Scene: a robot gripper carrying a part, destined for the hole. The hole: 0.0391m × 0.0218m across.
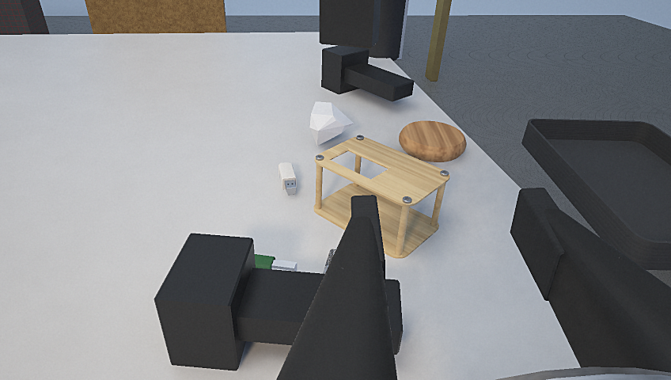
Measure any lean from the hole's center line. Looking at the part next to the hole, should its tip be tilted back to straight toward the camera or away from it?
Its tip should be tilted back away from the camera.
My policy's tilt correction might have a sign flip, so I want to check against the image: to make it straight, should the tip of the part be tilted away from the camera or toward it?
The tip should be tilted away from the camera.
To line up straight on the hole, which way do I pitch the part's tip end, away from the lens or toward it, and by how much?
Away from the lens, 3.5°
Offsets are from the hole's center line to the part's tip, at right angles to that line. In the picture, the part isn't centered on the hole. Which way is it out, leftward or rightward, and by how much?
Leftward, 13 mm
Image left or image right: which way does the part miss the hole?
Image left
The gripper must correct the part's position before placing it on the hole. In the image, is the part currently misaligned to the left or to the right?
To the left
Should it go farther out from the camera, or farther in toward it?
Farther in toward the camera, 15 mm.
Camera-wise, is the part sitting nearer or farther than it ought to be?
farther
